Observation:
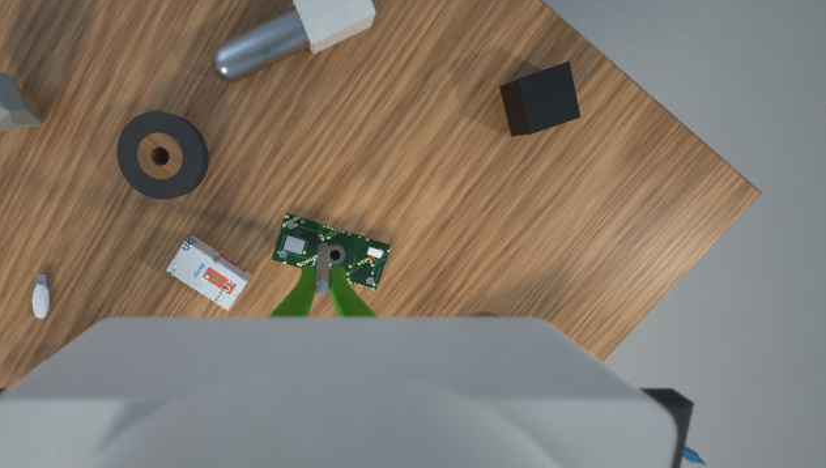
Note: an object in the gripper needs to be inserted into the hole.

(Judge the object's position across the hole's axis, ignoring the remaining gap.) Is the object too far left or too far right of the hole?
left
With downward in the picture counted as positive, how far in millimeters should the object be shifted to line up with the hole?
+6 mm
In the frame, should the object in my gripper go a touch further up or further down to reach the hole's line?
down
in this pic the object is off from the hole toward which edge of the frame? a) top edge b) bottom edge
a
